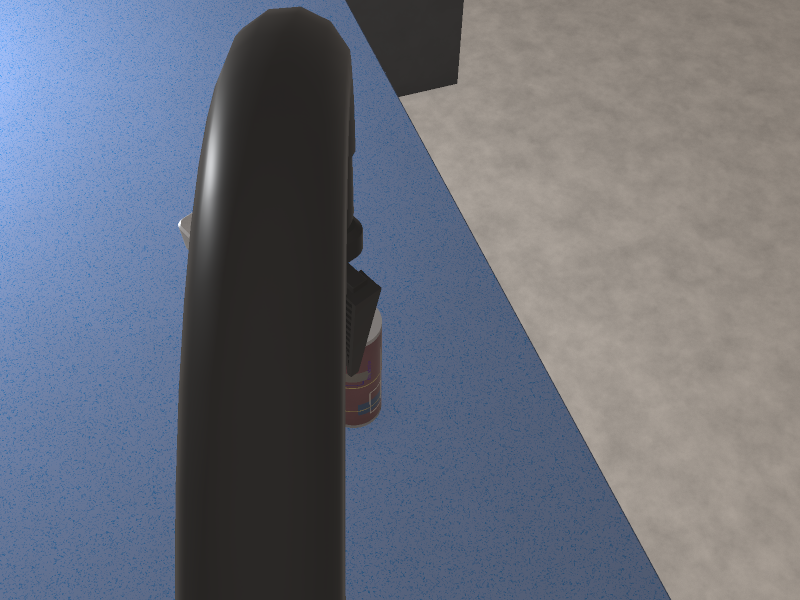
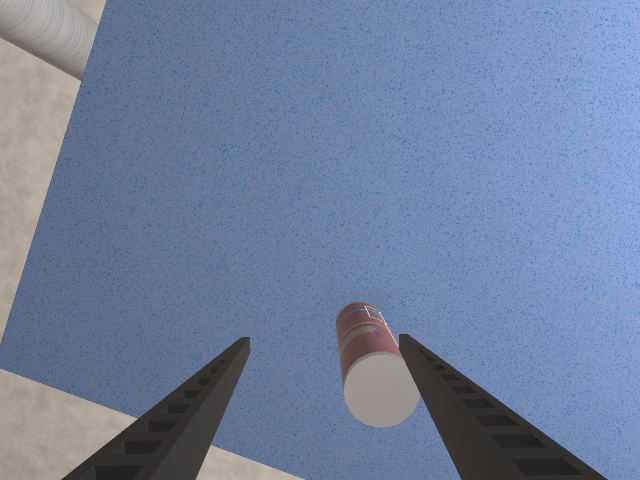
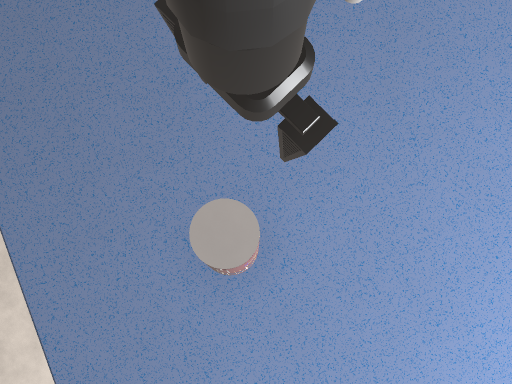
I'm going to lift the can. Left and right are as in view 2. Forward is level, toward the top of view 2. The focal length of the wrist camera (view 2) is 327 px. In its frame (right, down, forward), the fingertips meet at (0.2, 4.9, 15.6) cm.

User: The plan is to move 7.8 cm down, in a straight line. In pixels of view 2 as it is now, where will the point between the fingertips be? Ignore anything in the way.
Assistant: (323, 299)

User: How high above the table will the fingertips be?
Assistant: 12.3 cm

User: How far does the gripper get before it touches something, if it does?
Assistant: All the way

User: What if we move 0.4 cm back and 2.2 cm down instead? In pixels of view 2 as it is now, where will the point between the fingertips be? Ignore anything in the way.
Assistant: (324, 333)

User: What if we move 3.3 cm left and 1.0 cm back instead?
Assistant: (255, 364)

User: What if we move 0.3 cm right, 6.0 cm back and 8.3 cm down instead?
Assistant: (327, 376)

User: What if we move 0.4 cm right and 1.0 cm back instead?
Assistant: (331, 363)
